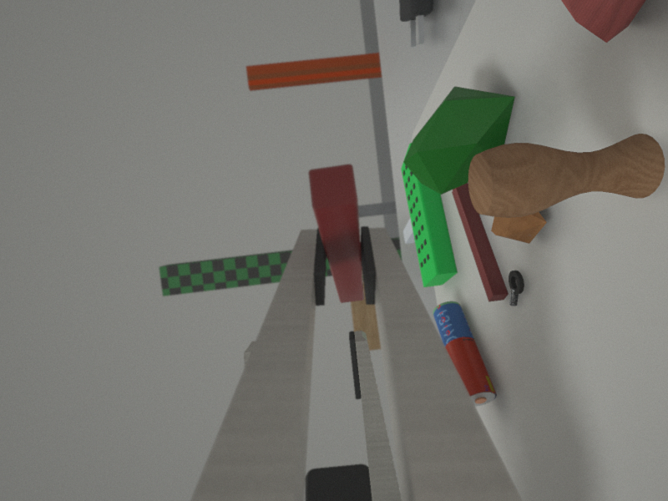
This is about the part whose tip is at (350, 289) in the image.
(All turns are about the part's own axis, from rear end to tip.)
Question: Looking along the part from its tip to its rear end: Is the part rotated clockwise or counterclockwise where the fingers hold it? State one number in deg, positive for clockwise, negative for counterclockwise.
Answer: 5
